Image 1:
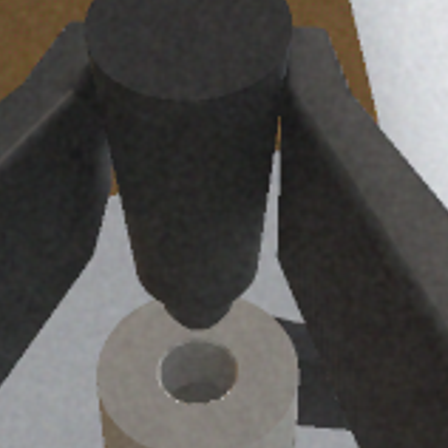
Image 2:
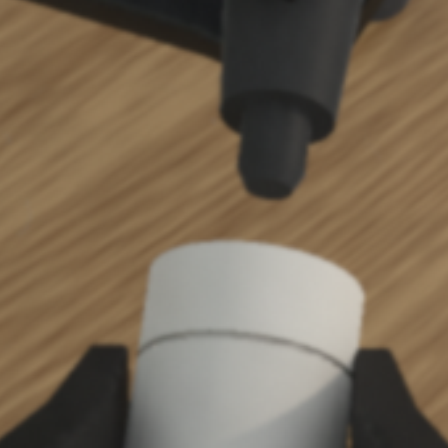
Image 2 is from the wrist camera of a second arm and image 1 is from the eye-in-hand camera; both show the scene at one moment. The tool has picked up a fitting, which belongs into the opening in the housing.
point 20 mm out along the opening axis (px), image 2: [278, 116]
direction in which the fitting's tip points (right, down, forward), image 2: [-0.11, 0.95, -0.28]
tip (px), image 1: [198, 310]
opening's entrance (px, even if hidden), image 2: [256, 286]
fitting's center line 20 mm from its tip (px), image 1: [194, 187]
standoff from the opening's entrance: 11.1 mm
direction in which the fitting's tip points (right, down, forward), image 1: [0.00, 0.66, 0.76]
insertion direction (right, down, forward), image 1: [0.00, 0.66, 0.76]
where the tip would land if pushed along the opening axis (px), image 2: [256, 285]
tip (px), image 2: [268, 189]
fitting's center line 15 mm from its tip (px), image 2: [284, 65]
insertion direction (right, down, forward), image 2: [-0.11, 0.95, -0.28]
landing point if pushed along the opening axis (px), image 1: [200, 371]
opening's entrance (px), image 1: [197, 370]
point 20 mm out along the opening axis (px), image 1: [193, 258]
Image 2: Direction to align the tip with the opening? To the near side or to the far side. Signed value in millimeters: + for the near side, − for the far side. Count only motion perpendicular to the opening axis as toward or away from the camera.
-0.3
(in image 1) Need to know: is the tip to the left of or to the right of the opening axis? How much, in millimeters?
0.3 mm right
